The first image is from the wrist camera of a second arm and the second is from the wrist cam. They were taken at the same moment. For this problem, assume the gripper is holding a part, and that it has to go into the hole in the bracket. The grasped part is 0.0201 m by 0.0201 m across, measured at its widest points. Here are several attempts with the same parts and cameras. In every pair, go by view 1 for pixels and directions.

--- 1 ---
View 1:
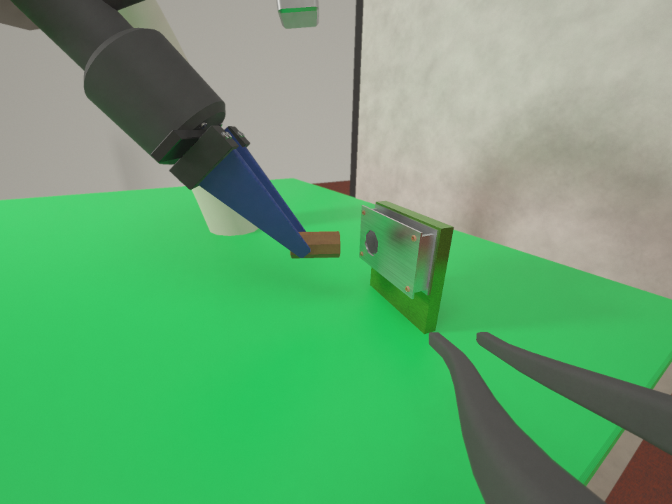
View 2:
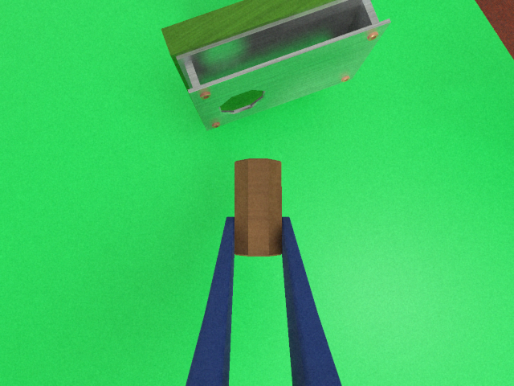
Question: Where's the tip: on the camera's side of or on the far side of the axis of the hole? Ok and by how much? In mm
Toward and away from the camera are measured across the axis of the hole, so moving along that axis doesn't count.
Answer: Far side, 2 mm

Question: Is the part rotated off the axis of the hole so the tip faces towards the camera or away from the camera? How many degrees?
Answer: Towards, 19°

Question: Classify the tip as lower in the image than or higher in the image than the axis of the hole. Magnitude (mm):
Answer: Higher, 3 mm

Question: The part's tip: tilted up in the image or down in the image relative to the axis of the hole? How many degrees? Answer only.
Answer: Down, 7°
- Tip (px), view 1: (339, 244)
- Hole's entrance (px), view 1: (371, 242)

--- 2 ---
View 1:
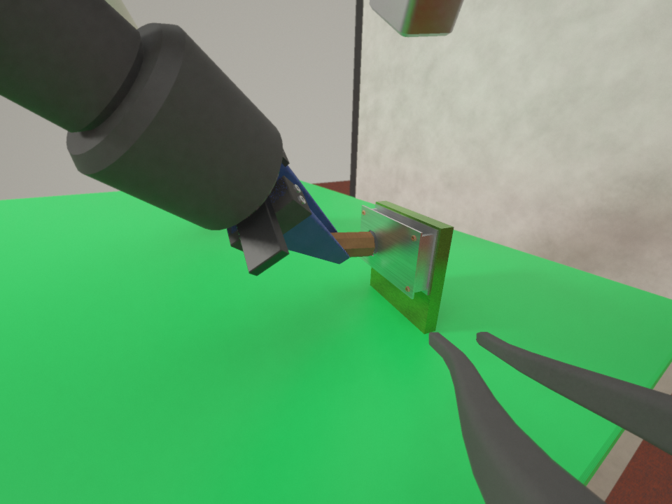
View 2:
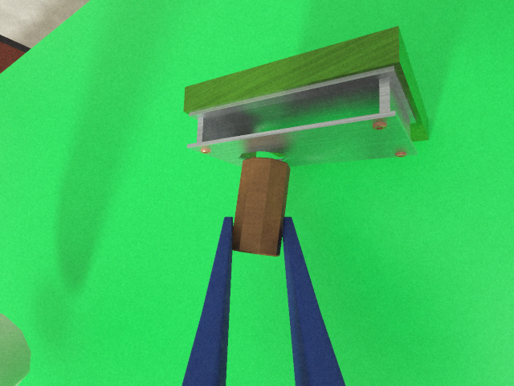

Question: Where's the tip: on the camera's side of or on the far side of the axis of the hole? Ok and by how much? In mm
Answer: Camera's side, 2 mm

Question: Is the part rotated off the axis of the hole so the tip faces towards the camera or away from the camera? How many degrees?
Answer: Towards, 2°

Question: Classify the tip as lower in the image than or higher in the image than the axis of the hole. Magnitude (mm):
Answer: Lower, 1 mm

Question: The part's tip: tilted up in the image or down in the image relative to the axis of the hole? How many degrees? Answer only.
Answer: Down, 5°
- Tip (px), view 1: (369, 244)
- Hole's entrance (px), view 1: (371, 242)

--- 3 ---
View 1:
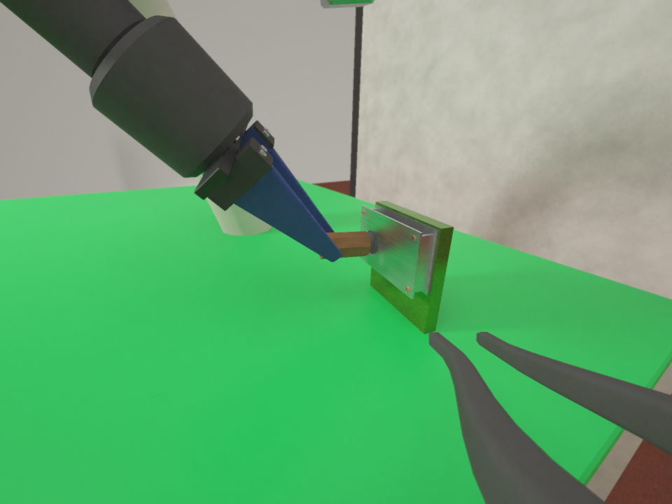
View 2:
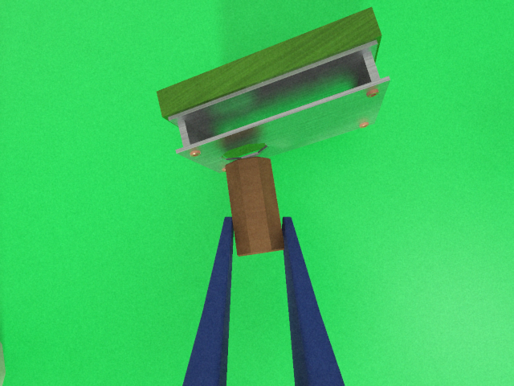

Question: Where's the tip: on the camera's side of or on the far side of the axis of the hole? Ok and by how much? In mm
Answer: 0 mm

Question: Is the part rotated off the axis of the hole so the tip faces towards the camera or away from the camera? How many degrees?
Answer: Towards, 4°

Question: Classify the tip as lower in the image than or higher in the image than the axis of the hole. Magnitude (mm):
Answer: 0 mm

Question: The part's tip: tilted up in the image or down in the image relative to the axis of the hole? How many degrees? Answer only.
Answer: Down, 5°
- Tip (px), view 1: (365, 243)
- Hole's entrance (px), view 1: (371, 242)

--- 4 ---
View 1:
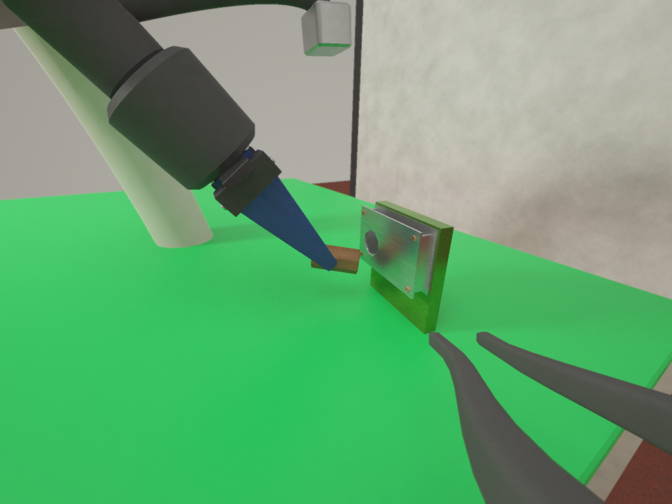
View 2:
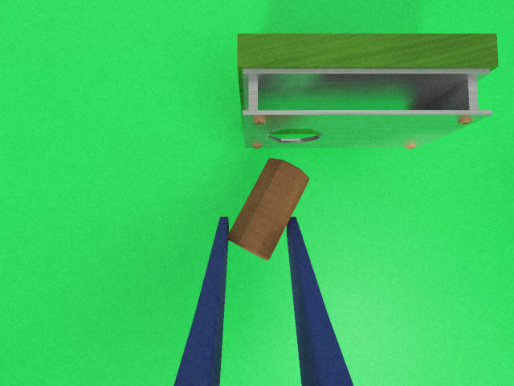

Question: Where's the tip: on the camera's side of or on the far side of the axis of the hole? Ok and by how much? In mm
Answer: Far side, 8 mm

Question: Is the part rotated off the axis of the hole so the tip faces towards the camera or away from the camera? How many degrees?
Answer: Towards, 23°

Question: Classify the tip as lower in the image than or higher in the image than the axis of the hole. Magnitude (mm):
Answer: Lower, 15 mm

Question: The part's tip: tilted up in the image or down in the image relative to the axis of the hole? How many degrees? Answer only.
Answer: Down, 18°
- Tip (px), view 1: (358, 261)
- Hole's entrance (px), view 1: (371, 242)

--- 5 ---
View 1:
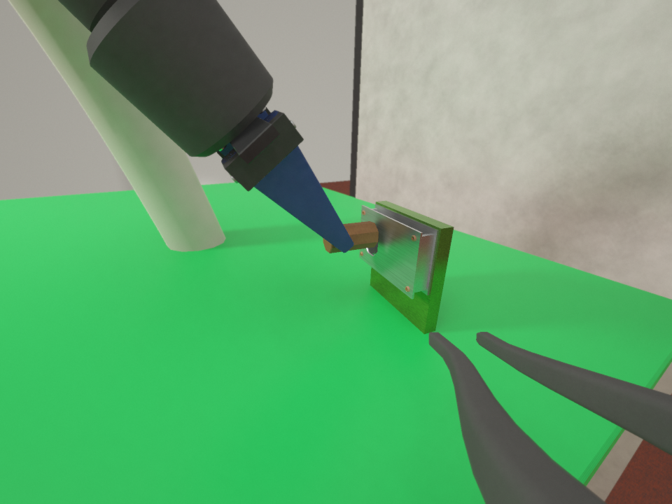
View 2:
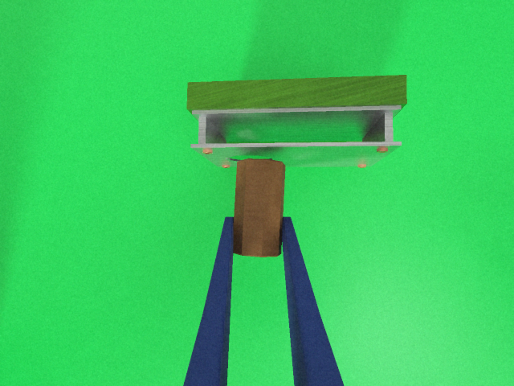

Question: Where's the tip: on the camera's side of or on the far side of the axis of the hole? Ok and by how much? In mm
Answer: Camera's side, 10 mm

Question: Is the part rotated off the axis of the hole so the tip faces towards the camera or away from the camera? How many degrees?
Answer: Towards, 2°

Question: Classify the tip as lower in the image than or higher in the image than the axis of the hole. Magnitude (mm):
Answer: Higher, 7 mm

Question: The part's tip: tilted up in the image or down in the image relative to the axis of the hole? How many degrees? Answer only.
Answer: Down, 1°
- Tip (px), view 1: (372, 234)
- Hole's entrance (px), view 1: (371, 242)

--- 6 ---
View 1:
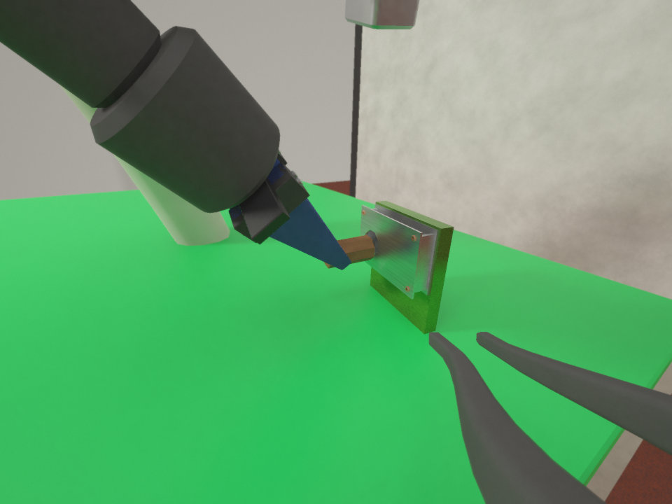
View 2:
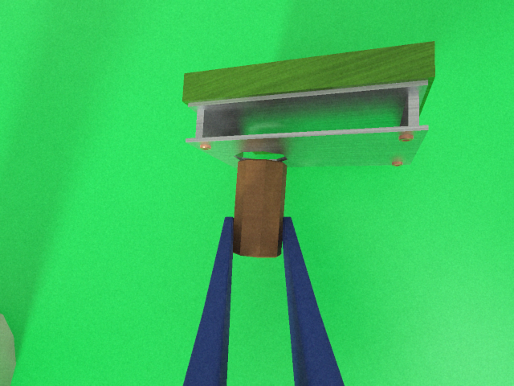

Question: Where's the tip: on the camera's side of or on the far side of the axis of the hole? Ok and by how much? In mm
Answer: Far side, 2 mm

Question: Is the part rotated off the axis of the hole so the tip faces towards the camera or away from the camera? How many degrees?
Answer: Towards, 4°

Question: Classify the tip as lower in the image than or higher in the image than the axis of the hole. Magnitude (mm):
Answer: Lower, 4 mm

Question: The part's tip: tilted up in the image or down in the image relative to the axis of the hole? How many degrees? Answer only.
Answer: Up, 2°
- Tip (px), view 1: (369, 247)
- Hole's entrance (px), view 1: (371, 242)
